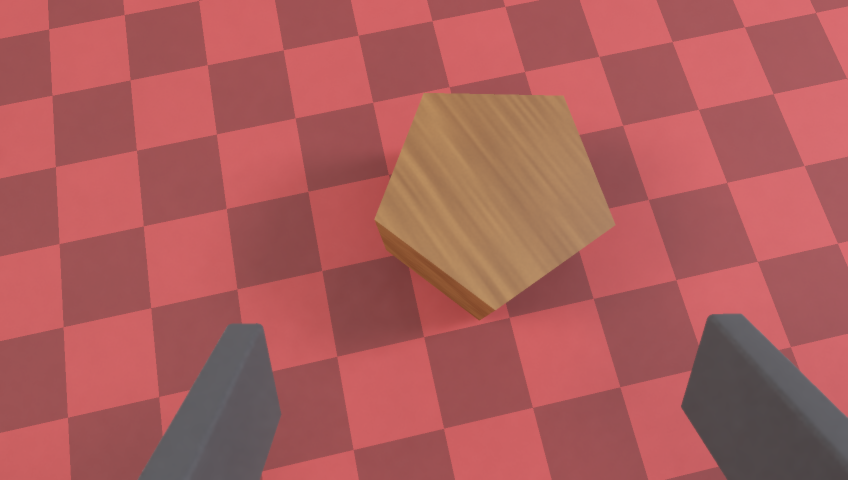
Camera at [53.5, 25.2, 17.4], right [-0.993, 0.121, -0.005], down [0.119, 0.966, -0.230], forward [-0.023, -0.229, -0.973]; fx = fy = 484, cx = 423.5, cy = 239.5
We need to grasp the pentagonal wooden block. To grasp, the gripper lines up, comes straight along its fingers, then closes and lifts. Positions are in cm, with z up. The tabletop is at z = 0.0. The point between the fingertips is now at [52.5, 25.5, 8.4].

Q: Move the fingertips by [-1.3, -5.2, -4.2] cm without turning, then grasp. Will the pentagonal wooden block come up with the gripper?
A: Yes

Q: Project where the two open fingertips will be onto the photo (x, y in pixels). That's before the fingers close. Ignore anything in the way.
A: [355, 174] and [614, 168]
